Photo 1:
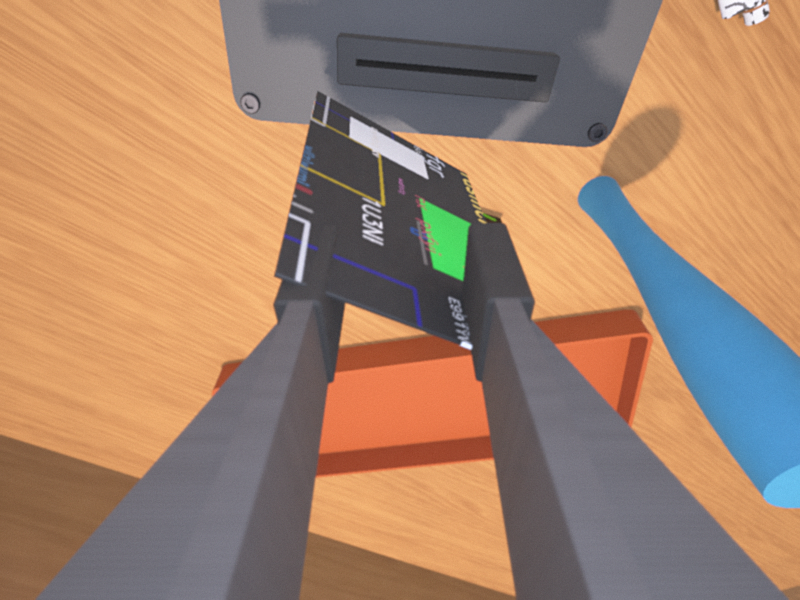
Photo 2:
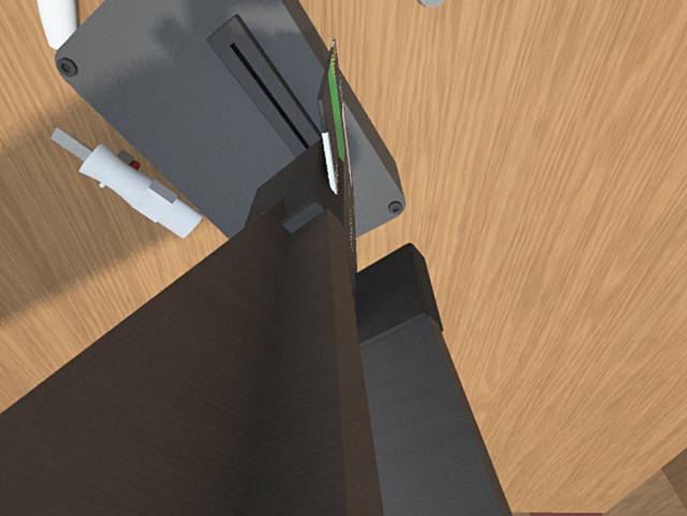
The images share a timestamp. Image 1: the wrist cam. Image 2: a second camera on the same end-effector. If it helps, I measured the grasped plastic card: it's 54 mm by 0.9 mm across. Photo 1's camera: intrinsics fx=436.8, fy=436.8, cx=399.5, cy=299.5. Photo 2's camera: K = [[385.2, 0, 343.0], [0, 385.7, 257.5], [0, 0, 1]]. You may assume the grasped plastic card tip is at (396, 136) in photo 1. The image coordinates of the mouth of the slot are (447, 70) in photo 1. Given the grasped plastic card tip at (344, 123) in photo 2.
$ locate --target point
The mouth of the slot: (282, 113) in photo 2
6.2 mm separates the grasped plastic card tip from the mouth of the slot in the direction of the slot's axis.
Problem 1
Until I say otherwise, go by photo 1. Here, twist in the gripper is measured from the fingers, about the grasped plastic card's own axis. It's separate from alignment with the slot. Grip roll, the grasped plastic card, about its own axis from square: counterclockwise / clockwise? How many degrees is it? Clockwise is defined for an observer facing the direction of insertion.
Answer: clockwise, 31°
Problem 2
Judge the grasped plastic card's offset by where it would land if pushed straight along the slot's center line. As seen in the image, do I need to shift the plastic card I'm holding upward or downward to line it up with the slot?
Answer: upward
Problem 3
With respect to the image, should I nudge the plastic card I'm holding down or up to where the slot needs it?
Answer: up
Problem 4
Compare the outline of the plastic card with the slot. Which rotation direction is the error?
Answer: Clockwise
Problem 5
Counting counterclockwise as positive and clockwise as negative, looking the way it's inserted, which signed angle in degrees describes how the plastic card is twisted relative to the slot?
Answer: -26°
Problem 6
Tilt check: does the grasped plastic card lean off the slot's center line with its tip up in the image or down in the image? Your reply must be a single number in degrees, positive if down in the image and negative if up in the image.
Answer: -3
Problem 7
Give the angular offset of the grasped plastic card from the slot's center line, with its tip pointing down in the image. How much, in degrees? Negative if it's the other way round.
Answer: -3
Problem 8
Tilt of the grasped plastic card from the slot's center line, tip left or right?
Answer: left
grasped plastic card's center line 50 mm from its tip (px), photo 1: (410, 220)
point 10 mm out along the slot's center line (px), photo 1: (450, 78)
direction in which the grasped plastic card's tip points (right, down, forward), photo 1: [-0.07, -0.67, 0.74]
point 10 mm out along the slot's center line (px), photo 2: (279, 123)
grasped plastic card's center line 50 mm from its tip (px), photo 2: (344, 177)
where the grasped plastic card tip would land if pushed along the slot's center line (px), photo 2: (344, 117)
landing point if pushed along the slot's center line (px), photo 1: (397, 129)
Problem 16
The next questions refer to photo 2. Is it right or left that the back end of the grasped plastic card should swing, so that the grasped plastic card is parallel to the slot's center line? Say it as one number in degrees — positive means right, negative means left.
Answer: 1
